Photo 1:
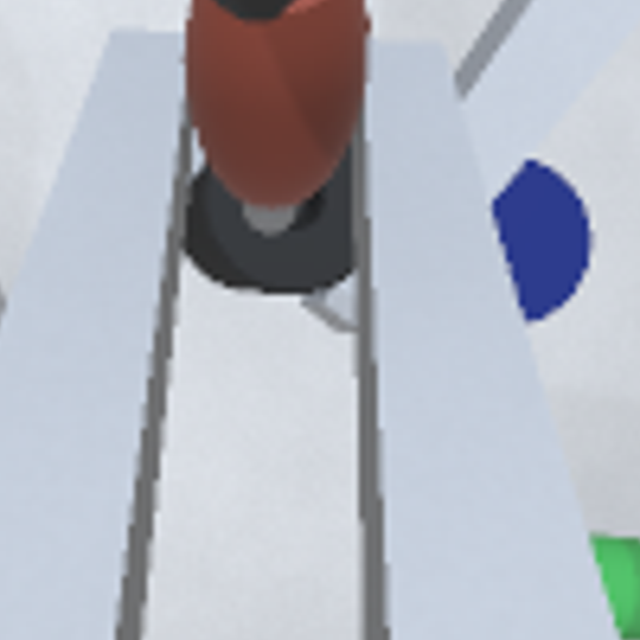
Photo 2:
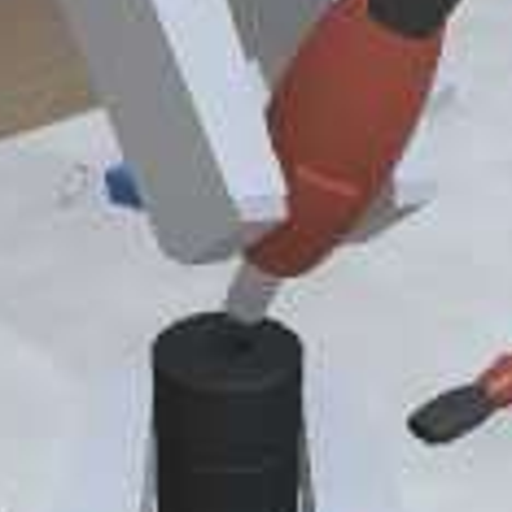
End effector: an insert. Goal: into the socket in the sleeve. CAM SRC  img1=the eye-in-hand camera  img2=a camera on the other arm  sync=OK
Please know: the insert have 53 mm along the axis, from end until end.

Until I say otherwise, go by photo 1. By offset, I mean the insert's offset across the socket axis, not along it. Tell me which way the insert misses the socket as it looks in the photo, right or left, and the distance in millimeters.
Left, 2.4 millimeters
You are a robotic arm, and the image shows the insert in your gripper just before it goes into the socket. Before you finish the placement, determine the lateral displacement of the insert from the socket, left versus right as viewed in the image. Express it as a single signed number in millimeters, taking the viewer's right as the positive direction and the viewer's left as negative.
-2.4 mm
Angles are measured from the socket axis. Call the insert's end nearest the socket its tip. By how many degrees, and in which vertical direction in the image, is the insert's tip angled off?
23.1° down
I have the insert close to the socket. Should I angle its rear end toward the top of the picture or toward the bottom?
Bottom
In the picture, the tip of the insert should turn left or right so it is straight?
left
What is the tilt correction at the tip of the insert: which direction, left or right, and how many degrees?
Left, 7.0°
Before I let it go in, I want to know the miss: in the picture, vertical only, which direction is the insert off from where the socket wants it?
Down
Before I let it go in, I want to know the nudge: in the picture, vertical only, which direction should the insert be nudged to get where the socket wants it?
Up
